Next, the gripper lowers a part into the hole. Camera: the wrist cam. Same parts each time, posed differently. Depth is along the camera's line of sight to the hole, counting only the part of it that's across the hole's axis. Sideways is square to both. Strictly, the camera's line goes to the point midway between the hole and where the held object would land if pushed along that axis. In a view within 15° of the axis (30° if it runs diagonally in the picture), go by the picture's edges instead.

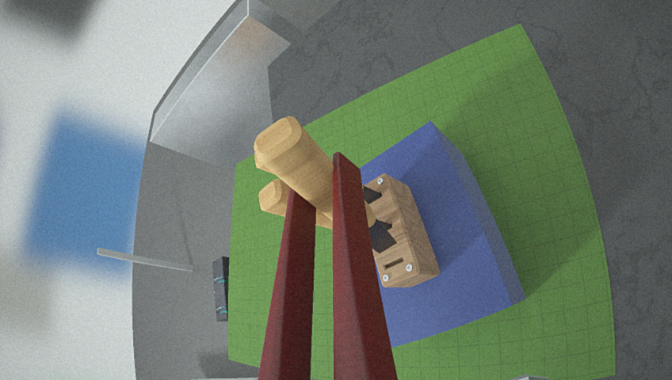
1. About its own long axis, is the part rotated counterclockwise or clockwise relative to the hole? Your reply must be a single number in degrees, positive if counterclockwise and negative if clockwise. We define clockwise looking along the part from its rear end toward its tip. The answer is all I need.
11
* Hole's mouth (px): (393, 262)
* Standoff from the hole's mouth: 8 mm

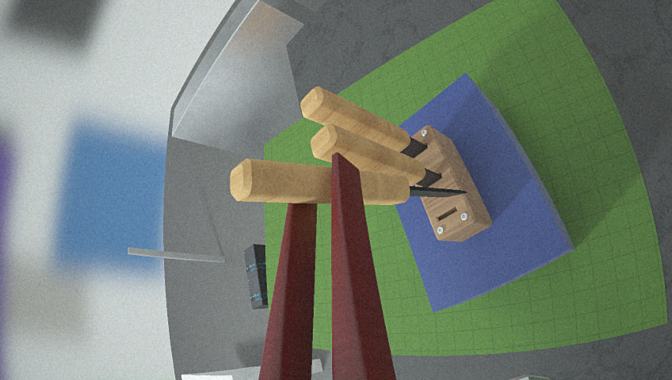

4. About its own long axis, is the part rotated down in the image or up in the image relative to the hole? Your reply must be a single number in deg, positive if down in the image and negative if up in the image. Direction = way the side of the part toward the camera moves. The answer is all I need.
21
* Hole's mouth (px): (446, 213)
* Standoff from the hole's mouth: 10 mm

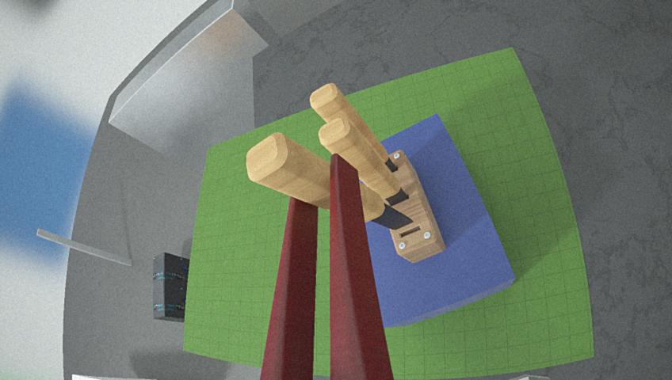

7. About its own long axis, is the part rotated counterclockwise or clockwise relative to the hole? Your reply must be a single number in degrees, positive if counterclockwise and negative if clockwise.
0
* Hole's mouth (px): (410, 231)
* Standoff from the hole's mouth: 14 mm

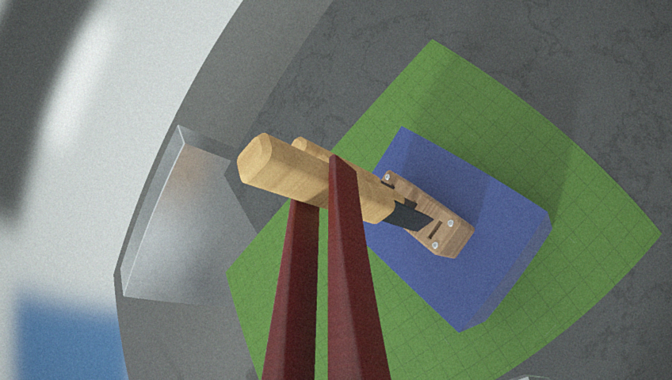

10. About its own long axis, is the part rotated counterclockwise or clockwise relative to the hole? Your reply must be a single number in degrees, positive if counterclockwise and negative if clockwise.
-21
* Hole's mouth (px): (434, 229)
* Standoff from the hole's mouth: 24 mm

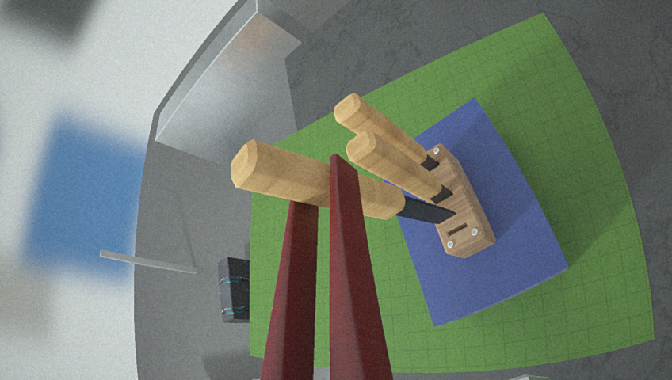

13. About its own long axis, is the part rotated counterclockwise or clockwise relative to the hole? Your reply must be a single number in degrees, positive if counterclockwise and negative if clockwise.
-1
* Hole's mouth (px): (457, 228)
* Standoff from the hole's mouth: 22 mm

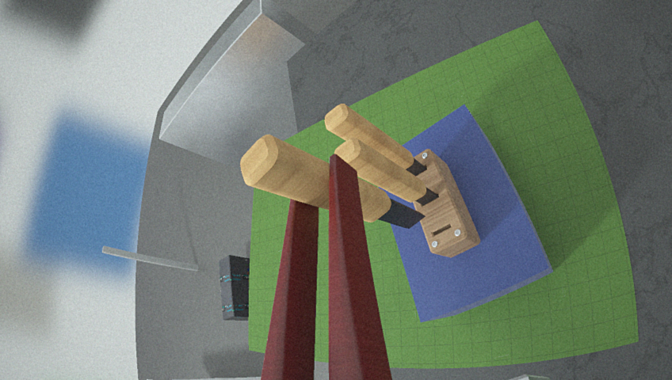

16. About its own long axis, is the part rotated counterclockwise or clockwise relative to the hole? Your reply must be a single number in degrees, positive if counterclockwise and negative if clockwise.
10
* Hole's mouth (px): (441, 229)
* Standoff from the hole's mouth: 29 mm

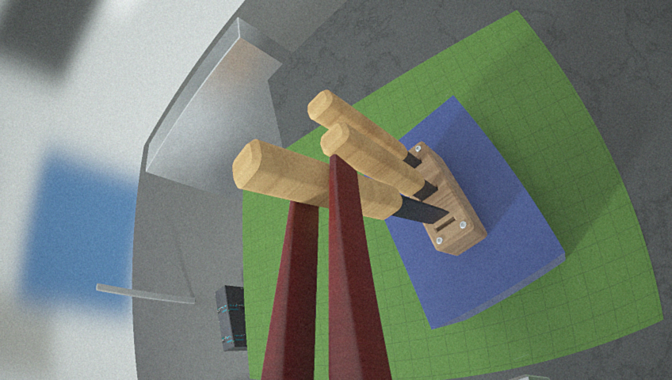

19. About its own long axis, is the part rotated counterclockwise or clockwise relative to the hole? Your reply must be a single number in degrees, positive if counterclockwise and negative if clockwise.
-3
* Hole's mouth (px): (445, 224)
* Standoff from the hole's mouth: 12 mm

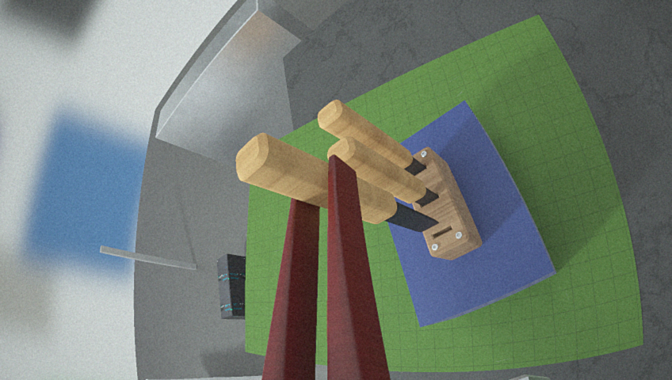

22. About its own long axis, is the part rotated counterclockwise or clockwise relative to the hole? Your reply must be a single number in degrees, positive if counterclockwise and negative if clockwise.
0
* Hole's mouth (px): (441, 231)
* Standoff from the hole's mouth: 19 mm
